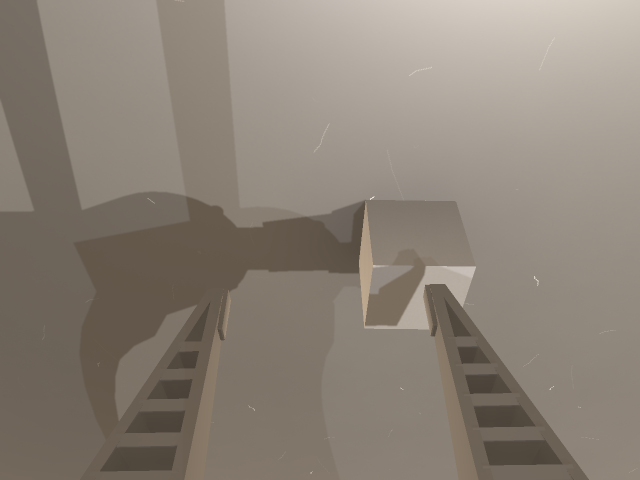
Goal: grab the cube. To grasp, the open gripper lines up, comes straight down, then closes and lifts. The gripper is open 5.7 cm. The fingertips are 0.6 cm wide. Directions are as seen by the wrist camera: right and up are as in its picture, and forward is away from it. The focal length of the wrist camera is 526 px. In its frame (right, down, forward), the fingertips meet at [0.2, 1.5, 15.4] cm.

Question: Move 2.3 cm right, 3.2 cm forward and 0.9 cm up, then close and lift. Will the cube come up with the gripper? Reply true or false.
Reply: true
